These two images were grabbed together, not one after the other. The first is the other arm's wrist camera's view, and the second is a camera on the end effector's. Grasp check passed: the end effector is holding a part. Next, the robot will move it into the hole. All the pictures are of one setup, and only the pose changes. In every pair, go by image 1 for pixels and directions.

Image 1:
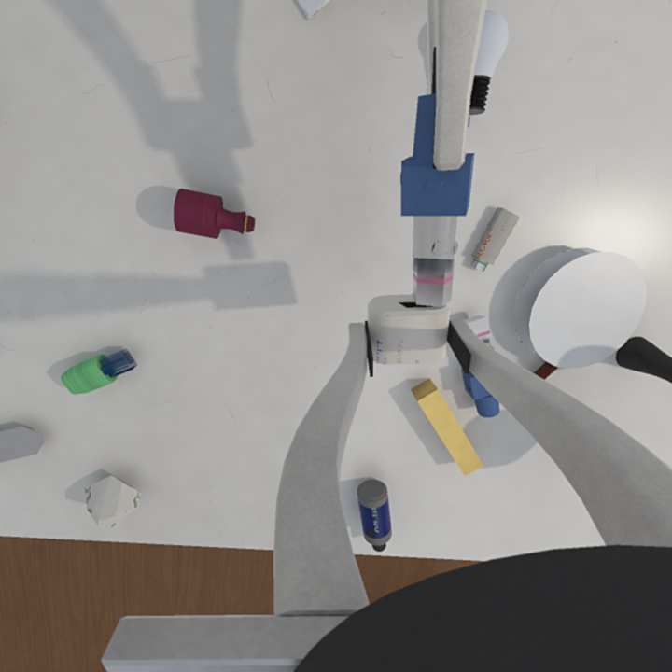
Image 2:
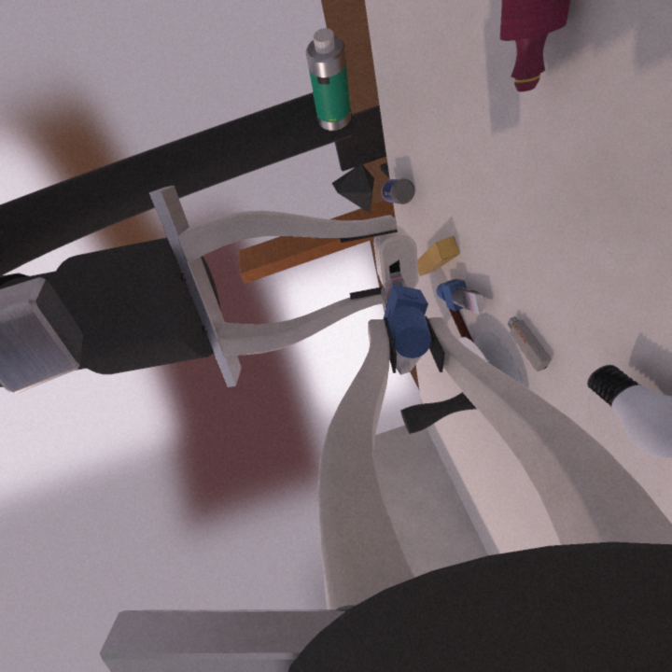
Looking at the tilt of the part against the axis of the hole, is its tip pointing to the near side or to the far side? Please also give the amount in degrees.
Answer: Far side, 3°
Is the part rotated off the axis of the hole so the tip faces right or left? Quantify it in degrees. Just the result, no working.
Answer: Right, 2°
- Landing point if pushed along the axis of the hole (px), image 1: (429, 307)

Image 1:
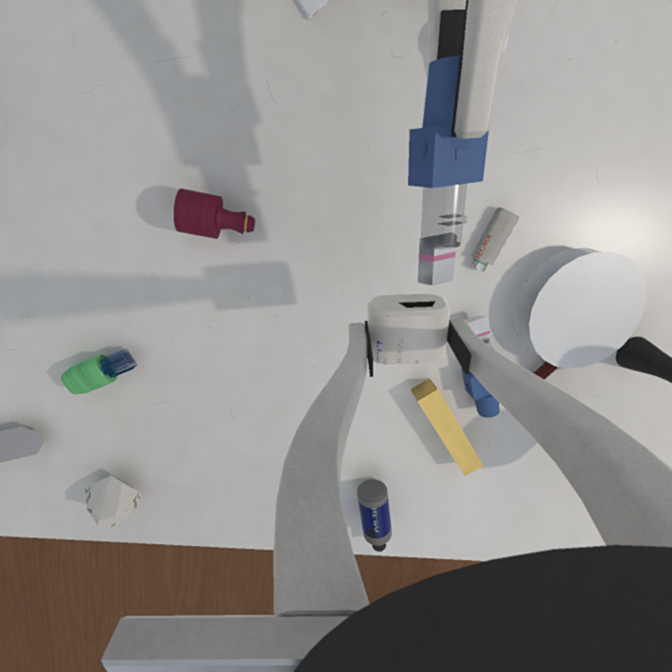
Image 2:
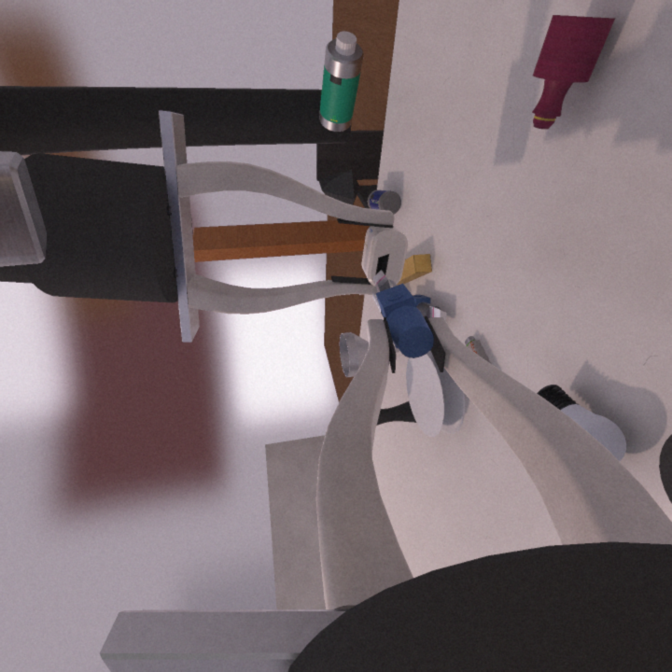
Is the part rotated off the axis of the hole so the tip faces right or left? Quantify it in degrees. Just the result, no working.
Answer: Right, 1°
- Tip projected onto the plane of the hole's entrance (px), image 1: (435, 305)
